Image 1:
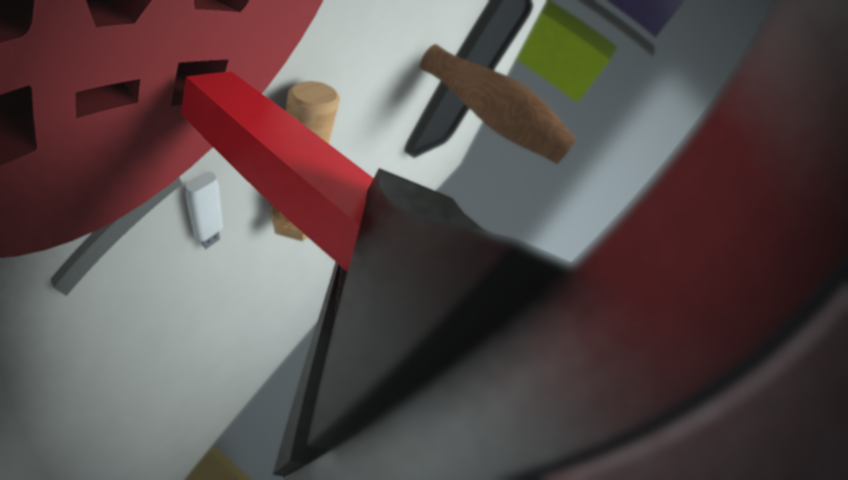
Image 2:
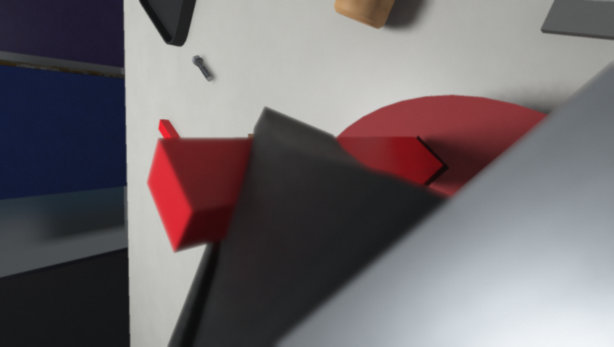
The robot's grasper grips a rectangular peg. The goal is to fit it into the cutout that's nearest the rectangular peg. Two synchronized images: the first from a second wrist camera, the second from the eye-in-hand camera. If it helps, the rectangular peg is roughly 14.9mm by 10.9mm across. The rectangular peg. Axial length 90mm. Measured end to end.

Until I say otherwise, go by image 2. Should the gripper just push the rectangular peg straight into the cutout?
Not yet. Move the rectangular peg 0.9 mm down in the image and 1.0 mm farther from the camera. Then slide it straight in.
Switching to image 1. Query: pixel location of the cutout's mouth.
(199, 81)
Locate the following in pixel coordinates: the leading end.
(206, 91)
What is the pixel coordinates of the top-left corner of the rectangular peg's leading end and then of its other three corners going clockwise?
(186, 76), (231, 71), (224, 105), (181, 113)
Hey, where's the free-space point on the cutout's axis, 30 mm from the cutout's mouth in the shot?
(256, 129)
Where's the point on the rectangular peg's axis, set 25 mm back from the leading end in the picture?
(254, 133)
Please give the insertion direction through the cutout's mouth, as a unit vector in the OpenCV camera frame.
[-0.79, -0.61, 0.08]
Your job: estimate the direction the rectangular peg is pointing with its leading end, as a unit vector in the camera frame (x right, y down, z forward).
[-0.78, -0.62, 0.08]
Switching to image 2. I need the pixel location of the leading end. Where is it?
(417, 160)
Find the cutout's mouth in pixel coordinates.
(421, 162)
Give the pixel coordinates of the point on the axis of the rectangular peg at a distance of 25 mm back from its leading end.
(382, 165)
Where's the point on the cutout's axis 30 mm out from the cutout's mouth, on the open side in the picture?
(379, 169)
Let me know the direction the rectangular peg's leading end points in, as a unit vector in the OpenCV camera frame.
[0.71, -0.09, 0.70]
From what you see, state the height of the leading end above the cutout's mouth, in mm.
4.5
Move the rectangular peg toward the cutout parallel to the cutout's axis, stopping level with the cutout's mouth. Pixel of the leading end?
(423, 160)
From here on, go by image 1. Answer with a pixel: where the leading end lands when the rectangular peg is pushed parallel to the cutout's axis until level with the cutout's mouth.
(199, 85)
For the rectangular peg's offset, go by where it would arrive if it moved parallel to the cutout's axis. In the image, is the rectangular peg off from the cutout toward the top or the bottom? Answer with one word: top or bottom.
bottom
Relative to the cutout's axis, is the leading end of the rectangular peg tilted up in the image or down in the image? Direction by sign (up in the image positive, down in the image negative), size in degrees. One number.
0
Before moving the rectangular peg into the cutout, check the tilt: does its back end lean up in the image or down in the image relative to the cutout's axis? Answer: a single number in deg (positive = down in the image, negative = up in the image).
0
